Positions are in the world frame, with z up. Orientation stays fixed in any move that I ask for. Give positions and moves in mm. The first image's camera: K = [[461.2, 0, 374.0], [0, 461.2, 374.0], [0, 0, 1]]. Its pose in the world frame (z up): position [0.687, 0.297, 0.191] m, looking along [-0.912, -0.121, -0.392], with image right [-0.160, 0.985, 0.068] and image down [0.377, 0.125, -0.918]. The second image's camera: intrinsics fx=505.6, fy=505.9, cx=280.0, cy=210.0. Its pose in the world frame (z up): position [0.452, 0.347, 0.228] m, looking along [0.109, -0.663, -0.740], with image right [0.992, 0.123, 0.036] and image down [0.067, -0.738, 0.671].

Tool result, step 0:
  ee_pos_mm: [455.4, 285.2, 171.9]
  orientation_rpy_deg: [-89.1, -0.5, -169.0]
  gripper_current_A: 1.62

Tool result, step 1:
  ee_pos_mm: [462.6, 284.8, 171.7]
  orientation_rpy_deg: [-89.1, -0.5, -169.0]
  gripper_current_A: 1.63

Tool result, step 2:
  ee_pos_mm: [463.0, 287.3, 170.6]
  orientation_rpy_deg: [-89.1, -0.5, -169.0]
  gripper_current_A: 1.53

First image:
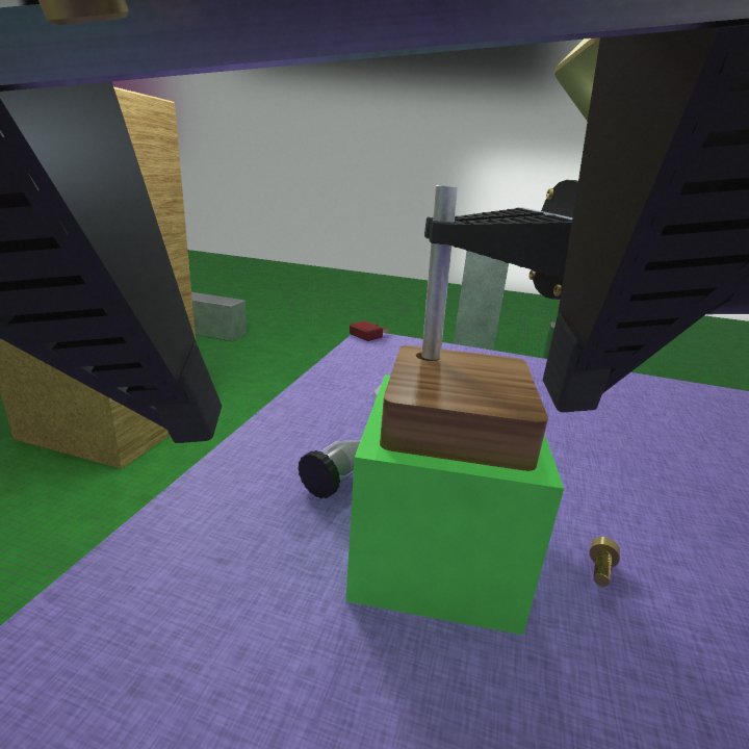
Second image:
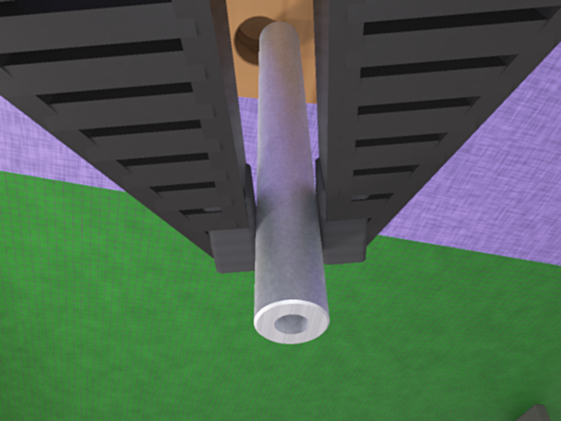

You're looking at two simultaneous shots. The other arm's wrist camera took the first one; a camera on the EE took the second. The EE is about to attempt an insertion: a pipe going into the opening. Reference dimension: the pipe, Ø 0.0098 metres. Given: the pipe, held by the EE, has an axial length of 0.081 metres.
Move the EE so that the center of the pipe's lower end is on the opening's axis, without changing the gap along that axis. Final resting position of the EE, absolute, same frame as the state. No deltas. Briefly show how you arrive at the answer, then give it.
Now at [463.0, 287.3, 170.6]
Move by [-4.6, -1.6, 0.0]
x: 463.0 - 4.6 = 458.4
y: 287.3 - 1.6 = 285.7
z: 170.6 + 0.0 = 170.6
So: [458.4, 285.7, 170.6]
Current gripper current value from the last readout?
1.53 A
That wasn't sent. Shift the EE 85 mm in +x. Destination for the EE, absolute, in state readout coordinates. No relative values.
[548.0, 287.3, 170.6]
